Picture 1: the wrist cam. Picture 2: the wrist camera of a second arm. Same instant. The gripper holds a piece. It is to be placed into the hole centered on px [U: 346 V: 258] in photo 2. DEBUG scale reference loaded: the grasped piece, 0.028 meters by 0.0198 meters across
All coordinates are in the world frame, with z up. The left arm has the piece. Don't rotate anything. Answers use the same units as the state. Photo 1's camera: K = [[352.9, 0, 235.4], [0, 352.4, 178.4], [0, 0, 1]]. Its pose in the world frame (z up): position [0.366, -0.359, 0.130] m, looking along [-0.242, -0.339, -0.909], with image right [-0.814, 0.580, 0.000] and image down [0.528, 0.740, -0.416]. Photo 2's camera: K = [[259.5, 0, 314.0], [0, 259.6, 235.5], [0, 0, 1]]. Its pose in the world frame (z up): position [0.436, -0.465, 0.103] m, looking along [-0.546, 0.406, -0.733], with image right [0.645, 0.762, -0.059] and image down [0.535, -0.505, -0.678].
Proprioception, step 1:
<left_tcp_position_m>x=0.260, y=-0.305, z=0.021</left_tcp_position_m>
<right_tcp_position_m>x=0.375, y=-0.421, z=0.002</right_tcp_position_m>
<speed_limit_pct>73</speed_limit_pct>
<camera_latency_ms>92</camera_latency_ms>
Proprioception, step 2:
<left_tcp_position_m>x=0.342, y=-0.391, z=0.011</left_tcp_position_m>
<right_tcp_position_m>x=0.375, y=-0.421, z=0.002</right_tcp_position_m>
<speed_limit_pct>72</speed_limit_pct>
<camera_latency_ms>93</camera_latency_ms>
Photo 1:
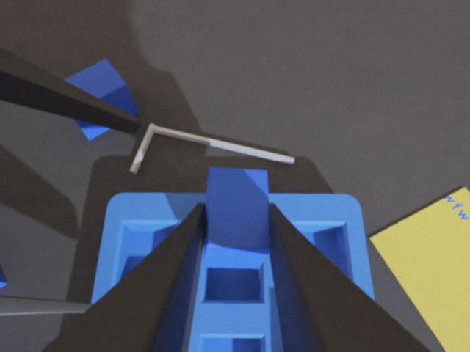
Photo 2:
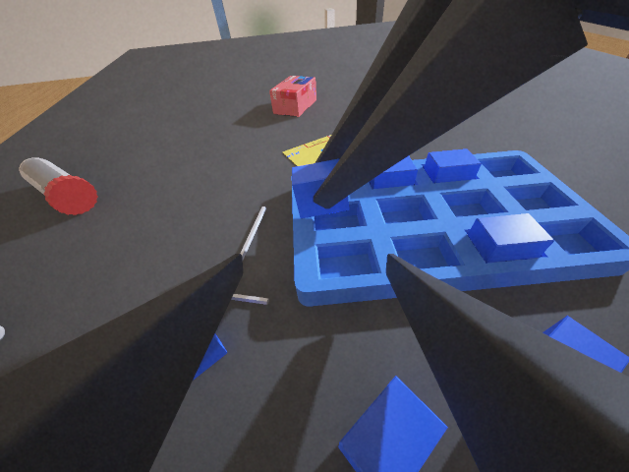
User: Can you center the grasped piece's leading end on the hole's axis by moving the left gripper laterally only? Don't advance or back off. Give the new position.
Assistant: x=0.374, y=-0.403, z=0.011
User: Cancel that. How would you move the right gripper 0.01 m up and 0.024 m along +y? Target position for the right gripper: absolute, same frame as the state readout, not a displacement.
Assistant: x=0.375, y=-0.397, z=0.012
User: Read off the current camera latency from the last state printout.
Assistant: 93 ms
